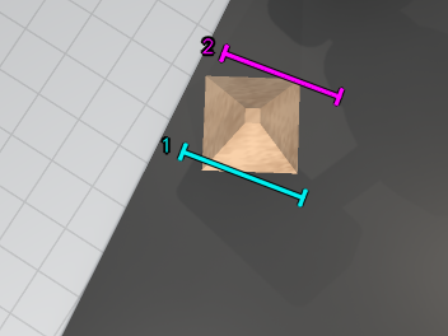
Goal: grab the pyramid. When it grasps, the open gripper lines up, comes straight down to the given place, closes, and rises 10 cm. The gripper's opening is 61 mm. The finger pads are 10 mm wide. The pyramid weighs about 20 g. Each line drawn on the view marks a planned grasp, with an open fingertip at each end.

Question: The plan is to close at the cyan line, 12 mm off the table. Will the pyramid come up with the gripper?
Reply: No.
